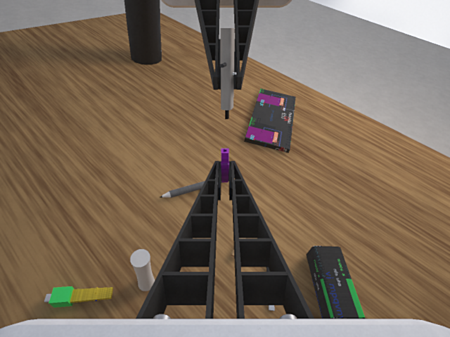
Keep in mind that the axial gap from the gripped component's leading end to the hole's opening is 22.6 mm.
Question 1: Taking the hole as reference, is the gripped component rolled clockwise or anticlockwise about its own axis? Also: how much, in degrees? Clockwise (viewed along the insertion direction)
Hard to tell from this view: somewhere between 26° clockwise and 46° anticlockwise. A closer look or another angle would help.

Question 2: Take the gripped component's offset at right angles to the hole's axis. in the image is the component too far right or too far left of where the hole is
too far right

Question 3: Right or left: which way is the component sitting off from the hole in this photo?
right
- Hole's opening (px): (224, 150)
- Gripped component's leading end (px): (227, 118)
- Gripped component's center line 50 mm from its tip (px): (227, 30)
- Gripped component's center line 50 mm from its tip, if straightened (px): (227, 30)
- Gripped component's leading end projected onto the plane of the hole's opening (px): (227, 150)
